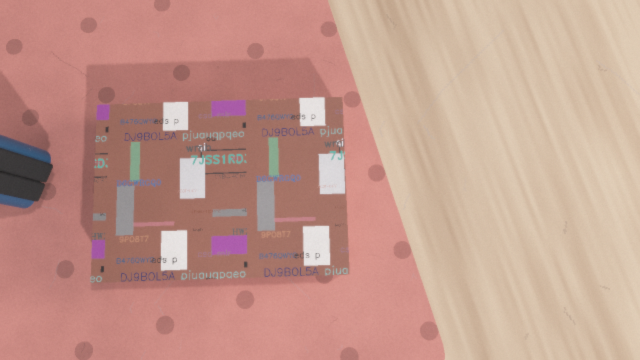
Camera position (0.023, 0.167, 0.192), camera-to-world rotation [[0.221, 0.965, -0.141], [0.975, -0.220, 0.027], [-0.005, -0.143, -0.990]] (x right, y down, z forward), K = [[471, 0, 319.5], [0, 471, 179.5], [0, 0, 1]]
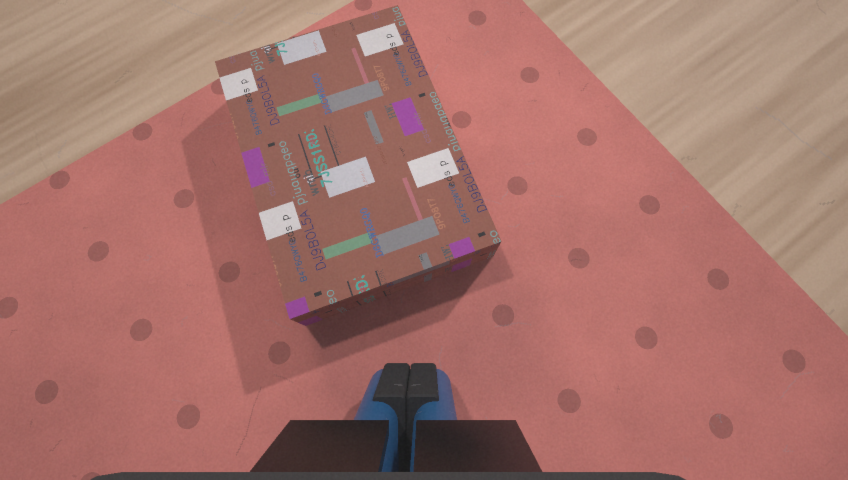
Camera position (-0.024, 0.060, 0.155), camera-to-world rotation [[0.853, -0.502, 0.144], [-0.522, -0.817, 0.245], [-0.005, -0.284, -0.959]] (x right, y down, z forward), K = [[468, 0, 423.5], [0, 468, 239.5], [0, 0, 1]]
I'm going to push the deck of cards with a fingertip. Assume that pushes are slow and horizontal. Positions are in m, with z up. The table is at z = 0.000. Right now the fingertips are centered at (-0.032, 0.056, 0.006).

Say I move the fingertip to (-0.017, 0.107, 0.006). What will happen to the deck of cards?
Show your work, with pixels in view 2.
The push goes from (410, 403) to (371, 239).
In view 2, it goes mostly up.
The center of mass is at (353, 158). Projected to the push's height, it's at (355, 163).
The push's line passes through the center of mass.
Pushing up, through the center of mass, slides it with almost no turn.
Answer: It slides along with almost no turn.
